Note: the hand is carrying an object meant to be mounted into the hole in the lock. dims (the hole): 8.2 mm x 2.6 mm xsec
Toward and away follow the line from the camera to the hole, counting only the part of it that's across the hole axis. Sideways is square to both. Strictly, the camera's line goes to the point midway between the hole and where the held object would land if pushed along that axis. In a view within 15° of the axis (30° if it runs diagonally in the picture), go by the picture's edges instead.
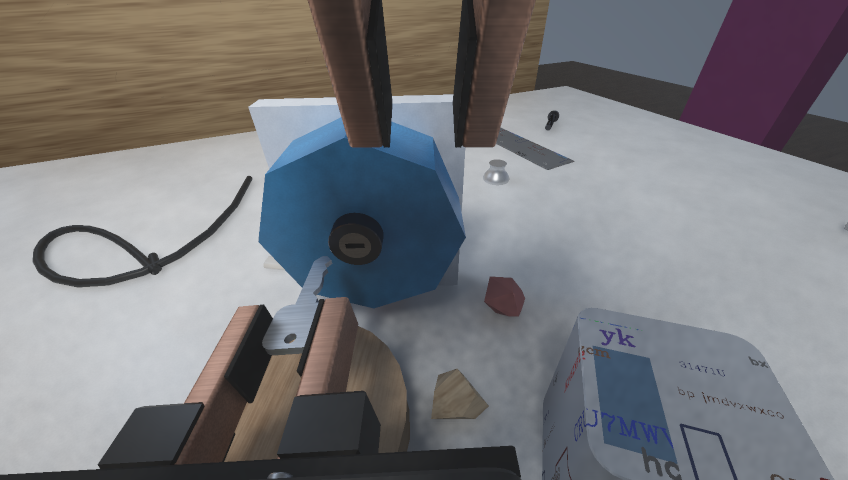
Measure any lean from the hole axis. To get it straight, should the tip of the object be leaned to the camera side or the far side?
Lean it 1.6° to the camera side.

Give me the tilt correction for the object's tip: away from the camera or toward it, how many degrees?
Toward the camera, 1.6°

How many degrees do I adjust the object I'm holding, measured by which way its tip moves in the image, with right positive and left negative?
-1.6°

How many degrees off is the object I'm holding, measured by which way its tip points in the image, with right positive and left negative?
1.6°

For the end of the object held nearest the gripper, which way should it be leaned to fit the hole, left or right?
right

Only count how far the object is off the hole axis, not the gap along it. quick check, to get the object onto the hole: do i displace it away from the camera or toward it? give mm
toward the camera, 10 mm

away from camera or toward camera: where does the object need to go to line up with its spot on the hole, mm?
toward camera, 10 mm

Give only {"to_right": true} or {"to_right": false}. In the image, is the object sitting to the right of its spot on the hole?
{"to_right": false}
